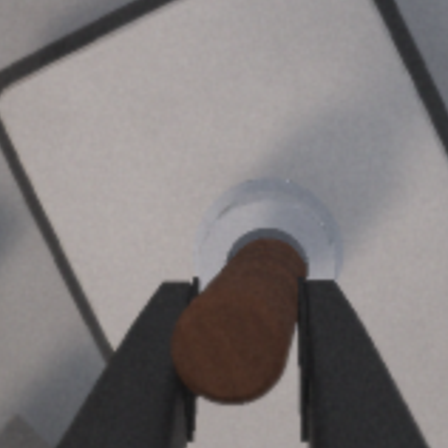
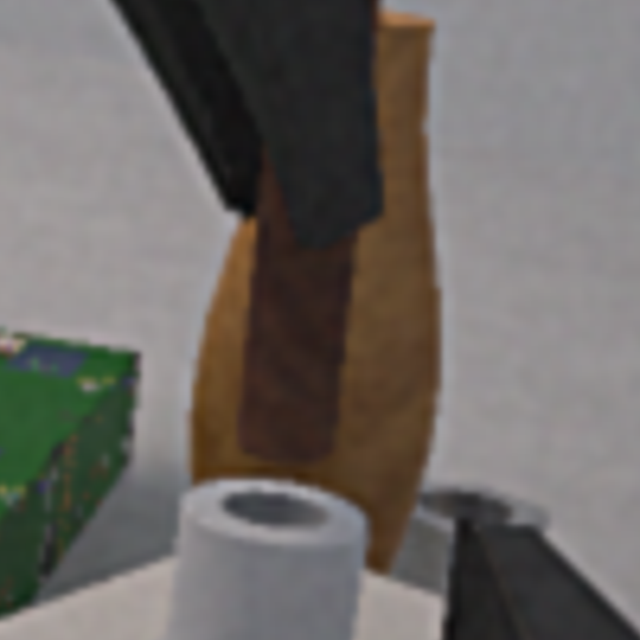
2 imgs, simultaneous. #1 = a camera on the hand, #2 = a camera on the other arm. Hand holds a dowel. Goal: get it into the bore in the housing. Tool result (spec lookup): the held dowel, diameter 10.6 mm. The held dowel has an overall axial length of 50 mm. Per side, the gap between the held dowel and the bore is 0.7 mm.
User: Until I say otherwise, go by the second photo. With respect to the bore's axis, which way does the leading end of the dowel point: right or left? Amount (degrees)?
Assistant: Right, 2°
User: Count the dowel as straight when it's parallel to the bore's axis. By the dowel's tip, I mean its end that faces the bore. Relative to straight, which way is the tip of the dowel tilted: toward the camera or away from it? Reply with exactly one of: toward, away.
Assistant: toward
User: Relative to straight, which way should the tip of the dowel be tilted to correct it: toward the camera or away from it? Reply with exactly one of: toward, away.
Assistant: away
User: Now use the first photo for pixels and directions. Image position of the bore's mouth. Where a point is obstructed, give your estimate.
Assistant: (266, 269)
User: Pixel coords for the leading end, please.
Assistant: (268, 276)
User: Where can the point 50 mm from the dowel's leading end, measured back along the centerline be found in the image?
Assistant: (228, 350)
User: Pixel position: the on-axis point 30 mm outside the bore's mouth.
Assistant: (264, 304)
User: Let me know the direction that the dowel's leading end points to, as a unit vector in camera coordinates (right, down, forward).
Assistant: [0.07, -0.04, 1.00]
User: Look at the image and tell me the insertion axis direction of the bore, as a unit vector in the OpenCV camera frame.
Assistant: [0.01, -0.05, 1.00]
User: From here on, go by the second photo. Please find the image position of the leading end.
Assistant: (284, 453)
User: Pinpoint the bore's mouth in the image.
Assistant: (275, 509)
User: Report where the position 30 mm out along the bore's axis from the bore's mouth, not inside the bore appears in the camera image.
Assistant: (310, 240)
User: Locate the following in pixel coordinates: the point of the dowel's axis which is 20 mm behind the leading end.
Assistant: (302, 271)
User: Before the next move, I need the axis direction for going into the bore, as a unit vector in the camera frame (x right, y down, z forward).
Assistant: [-0.08, 0.96, 0.26]
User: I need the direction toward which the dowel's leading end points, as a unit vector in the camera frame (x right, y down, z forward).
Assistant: [-0.07, 0.98, 0.20]
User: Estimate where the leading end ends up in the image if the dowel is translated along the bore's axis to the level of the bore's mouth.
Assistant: (276, 510)
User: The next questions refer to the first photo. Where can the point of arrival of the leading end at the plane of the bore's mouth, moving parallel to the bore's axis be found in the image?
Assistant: (268, 269)
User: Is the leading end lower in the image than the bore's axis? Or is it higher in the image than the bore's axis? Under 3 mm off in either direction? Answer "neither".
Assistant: neither
